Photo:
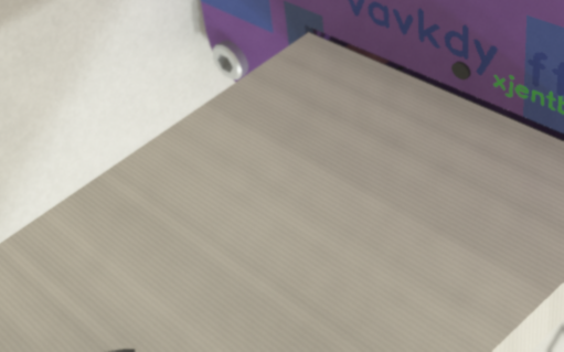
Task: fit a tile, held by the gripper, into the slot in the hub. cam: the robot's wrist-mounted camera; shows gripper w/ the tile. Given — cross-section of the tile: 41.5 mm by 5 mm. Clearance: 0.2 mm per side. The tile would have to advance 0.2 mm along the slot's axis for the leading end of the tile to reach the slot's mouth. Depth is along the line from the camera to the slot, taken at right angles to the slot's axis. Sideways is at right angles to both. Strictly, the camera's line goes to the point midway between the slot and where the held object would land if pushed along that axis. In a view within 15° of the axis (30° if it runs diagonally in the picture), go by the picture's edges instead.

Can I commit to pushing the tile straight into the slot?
Yes. It's lined up and straight, so push it straight in.
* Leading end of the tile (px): [461, 114]
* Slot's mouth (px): [462, 115]
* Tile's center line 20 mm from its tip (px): [334, 216]
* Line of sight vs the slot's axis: 51 deg
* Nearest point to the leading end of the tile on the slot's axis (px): [461, 116]
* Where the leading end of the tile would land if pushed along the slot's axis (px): [462, 114]
